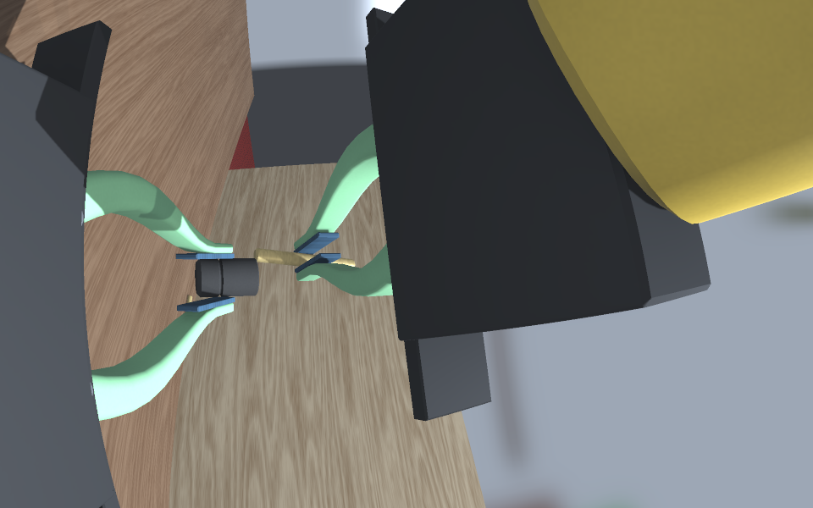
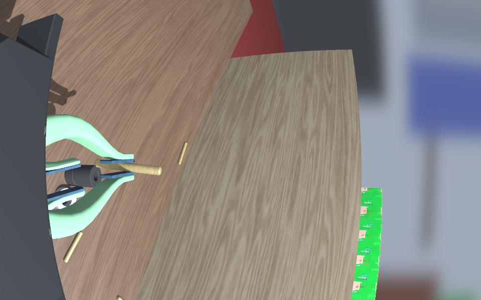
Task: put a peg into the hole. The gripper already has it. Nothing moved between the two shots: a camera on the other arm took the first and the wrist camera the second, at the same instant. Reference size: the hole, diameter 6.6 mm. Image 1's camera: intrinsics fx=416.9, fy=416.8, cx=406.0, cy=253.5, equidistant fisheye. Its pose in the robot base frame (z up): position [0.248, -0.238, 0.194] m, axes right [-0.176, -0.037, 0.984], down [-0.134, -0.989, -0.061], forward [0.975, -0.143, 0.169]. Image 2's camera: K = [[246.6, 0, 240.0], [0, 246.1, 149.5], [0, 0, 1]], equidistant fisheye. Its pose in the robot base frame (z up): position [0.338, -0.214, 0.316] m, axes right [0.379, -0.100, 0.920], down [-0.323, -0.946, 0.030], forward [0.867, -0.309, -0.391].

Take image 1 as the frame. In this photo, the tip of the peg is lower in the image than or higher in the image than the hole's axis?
higher
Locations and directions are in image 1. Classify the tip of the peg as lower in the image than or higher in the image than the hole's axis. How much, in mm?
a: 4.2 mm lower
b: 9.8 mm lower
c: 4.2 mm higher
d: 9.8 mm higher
d
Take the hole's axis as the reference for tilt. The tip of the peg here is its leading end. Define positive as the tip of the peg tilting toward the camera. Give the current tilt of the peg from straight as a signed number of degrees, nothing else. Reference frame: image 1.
3
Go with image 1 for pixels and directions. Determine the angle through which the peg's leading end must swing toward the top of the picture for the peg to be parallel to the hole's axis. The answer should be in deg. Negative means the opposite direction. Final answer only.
-6
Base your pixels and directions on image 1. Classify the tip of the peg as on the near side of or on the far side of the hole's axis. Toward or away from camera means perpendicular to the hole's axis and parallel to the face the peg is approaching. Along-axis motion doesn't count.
far side
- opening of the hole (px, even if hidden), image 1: [255, 276]
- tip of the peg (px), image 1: [254, 254]
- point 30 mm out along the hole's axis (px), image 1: [317, 275]
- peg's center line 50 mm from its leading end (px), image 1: [351, 265]
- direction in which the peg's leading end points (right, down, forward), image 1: [-0.80, -0.11, -0.59]
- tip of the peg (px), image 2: [96, 162]
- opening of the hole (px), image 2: [96, 176]
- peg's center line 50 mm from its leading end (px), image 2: [159, 170]
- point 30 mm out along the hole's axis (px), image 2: [131, 178]
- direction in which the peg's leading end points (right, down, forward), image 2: [-0.99, -0.10, -0.09]
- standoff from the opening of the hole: 0.4 mm
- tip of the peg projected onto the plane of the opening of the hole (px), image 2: [95, 162]
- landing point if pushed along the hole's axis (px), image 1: [253, 254]
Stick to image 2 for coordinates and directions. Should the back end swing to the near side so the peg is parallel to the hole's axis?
yes
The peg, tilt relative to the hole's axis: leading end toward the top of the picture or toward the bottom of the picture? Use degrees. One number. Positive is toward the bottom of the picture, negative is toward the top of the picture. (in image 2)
-5
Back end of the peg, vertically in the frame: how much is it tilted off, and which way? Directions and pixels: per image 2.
5°, down
